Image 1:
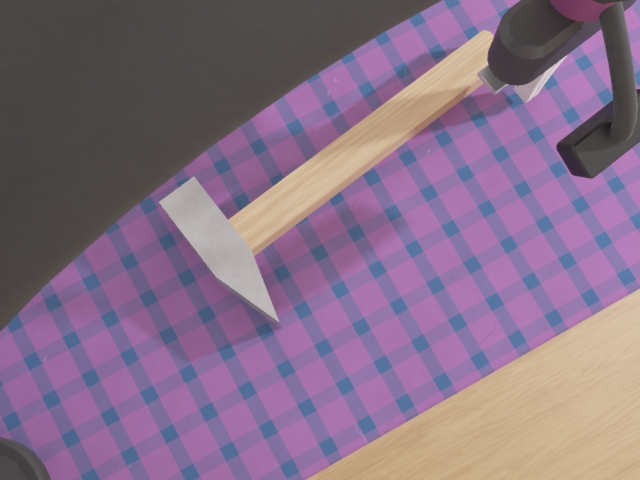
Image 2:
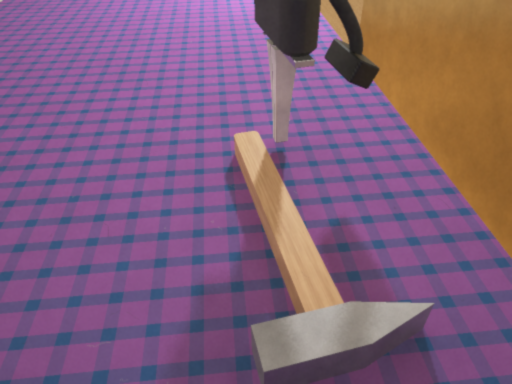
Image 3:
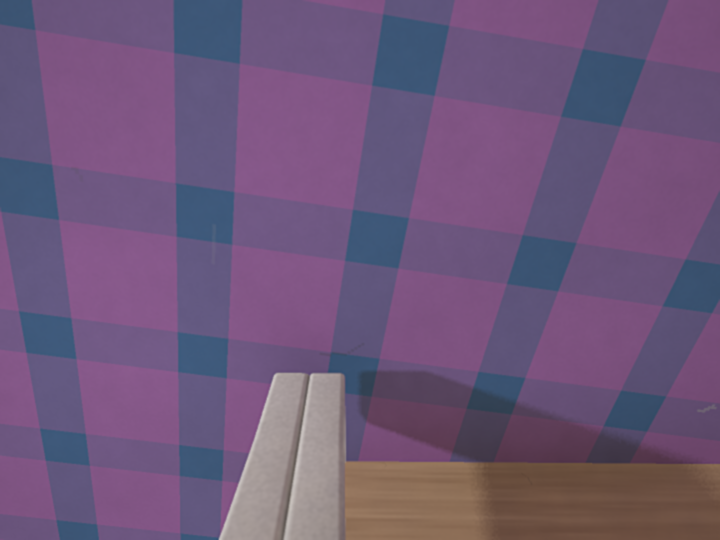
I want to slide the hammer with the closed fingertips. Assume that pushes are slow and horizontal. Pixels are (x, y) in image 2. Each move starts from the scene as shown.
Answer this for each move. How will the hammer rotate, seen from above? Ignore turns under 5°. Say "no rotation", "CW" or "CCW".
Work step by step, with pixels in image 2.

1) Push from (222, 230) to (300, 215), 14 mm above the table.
Center of mass: (321, 321)
Looking along the push, its line passes 105 mm left of the center of mass.
Pushing on the left turns it clockwise.
Answer: CW

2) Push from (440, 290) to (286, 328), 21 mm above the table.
Center of mass: (321, 321)
Looking along the push, its line passes 3 mm left of the center of mass.
That leaves almost no lever to turn it.
Answer: no rotation

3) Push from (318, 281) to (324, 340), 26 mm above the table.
Center of mass: (321, 321)
Looking along the push, its line passes 1 mm right of the center of mass.
That leaves almost no lever to turn it.
Answer: no rotation

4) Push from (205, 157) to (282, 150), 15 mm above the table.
Center of mass: (321, 321)
Looking along the push, its line passes 209 mm left of the center of mass.
Pushing on the left turns it clockwise.
Answer: CW

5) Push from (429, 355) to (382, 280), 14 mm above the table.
Center of mass: (321, 321)
Looking along the push, its line passes 58 mm right of the center of mass.
Pushing on the right turns it counterclockwise.
Answer: CCW

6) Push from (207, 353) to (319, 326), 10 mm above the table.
Center of mass: (321, 321)
The line of the push goes through the center of mass.
That leaves almost no lever to turn it.
Answer: no rotation
